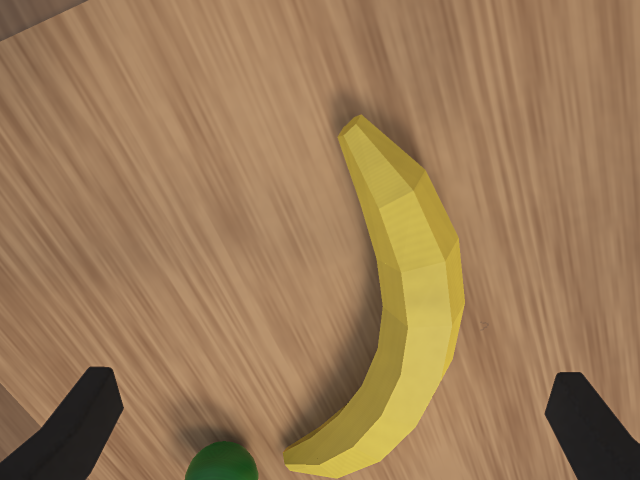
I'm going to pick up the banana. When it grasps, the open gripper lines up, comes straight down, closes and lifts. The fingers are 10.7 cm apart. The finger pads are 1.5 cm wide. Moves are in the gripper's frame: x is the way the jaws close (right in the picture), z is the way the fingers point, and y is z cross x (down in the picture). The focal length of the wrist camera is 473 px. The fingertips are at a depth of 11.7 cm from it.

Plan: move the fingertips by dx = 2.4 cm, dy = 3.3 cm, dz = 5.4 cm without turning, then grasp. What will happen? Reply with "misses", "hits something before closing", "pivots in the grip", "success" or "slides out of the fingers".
success
